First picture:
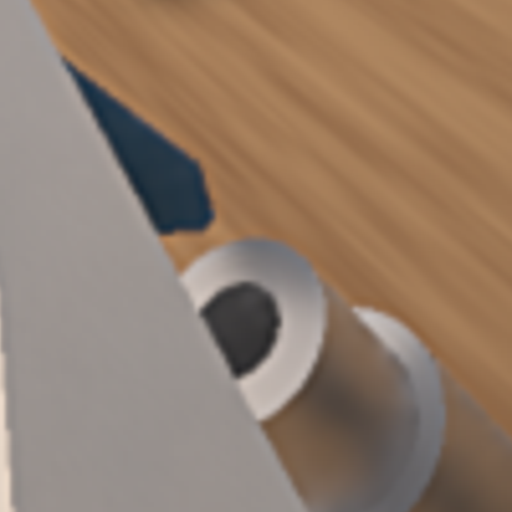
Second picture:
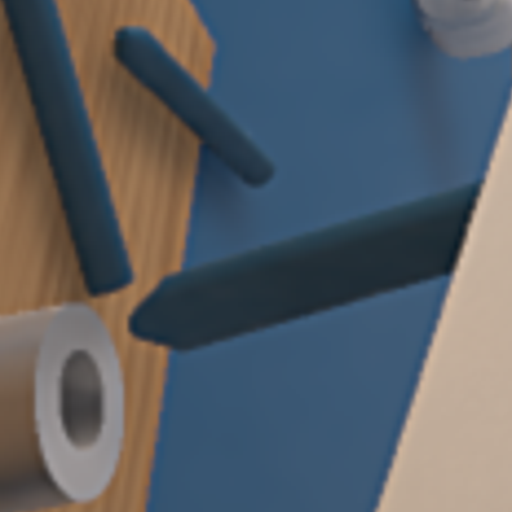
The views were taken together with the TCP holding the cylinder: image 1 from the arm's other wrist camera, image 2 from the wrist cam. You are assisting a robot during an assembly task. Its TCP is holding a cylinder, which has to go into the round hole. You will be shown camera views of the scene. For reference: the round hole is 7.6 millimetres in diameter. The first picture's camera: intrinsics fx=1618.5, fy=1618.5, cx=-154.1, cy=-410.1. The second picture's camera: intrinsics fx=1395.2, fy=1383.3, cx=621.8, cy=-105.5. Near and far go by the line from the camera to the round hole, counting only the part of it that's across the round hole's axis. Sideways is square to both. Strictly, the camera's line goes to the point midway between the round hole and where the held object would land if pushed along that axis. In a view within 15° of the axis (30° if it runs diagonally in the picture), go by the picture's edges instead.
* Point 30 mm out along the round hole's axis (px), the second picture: (463, 326)
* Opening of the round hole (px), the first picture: (234, 330)
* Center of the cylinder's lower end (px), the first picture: (203, 218)
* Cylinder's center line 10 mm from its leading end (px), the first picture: (118, 154)
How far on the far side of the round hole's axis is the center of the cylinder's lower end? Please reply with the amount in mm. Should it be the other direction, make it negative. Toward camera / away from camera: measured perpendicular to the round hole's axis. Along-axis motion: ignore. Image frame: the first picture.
8.3
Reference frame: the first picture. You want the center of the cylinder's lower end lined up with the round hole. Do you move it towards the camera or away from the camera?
Towards
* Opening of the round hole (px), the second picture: (82, 399)
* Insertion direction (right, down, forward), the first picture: [0.62, 0.70, 0.35]
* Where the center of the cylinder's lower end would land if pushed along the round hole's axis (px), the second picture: (120, 328)
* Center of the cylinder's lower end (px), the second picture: (134, 325)
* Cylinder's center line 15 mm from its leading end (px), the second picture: (301, 275)
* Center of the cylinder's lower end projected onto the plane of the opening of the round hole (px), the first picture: (211, 227)
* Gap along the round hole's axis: 1.2 mm
